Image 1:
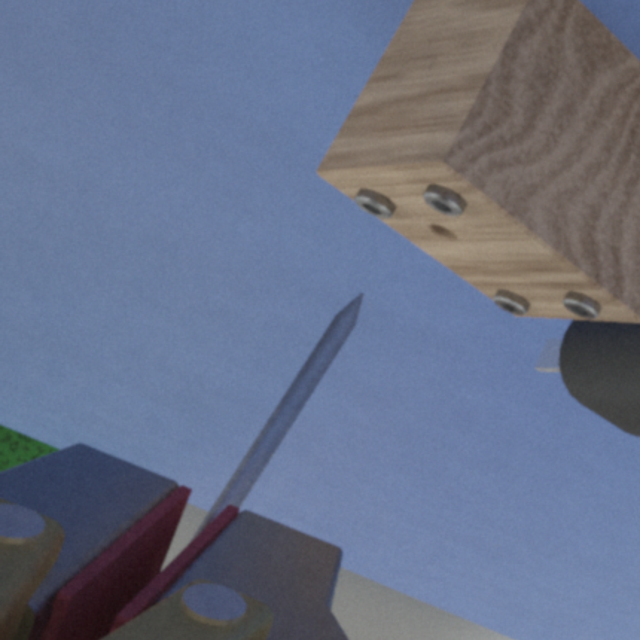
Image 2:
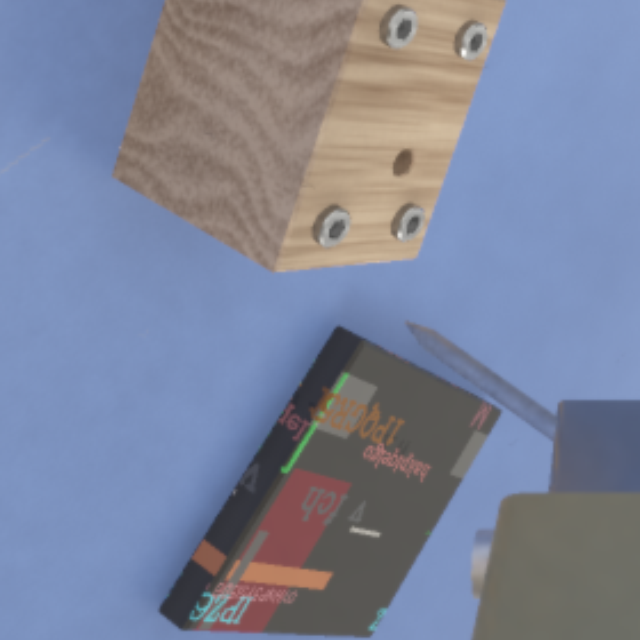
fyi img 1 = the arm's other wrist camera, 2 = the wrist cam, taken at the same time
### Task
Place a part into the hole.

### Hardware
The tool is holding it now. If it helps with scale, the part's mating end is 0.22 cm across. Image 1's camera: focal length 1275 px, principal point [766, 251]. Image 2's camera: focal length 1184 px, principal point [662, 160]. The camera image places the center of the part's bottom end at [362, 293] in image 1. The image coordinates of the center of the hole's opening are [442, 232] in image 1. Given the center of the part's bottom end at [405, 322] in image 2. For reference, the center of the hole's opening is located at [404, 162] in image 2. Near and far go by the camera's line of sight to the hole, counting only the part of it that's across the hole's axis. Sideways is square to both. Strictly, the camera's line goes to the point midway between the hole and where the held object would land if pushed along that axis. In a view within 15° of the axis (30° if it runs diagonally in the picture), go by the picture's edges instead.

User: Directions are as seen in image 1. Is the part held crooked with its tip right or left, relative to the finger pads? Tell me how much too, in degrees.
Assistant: 4° right
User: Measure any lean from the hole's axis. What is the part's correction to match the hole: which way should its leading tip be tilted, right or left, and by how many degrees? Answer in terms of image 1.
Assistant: Left, 4 degrees
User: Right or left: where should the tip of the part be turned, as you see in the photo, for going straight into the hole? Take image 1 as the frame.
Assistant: left
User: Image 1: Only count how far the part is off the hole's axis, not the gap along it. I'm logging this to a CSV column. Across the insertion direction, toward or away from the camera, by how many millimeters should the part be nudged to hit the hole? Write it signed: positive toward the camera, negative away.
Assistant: -15.7
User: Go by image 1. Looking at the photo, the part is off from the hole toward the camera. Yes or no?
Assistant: Yes
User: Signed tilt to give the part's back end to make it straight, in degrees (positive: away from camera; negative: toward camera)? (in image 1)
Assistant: +2°
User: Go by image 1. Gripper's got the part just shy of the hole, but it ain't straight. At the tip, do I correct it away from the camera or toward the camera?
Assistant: Toward
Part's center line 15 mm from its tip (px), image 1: [279, 423]
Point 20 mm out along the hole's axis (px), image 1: [363, 386]
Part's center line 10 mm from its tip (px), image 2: [478, 373]
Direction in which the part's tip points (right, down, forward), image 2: [-0.80, -0.46, 0.39]
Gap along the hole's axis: 14.6 mm
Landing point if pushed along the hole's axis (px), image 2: [303, 262]
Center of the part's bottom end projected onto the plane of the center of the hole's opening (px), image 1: [427, 171]
